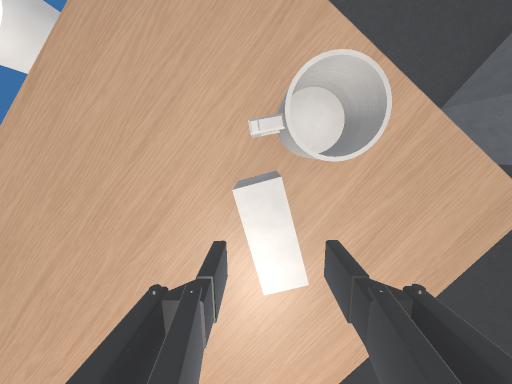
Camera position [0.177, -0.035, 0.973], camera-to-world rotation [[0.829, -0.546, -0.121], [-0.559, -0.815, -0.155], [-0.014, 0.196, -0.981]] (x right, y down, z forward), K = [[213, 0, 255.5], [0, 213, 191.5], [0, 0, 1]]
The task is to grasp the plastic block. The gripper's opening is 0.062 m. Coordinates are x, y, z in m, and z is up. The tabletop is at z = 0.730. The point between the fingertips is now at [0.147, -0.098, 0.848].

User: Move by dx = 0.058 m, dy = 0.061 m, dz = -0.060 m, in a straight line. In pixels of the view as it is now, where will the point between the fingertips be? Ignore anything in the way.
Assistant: [288, 132]

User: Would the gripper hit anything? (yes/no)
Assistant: yes

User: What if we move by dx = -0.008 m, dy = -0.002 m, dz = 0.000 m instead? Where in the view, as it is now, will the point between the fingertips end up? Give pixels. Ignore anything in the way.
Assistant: [266, 268]

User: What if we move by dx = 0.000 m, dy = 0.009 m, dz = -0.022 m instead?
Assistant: [266, 234]

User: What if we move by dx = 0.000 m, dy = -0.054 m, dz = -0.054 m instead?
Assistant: [303, 274]

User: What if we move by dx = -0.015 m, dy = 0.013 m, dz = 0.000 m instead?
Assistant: [244, 256]

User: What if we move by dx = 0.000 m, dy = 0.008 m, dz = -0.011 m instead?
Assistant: [268, 242]

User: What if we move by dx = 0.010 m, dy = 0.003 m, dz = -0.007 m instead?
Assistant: [284, 243]

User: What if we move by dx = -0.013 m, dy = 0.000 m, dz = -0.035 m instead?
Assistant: [259, 244]

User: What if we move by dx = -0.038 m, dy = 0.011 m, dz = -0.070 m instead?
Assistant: [231, 233]
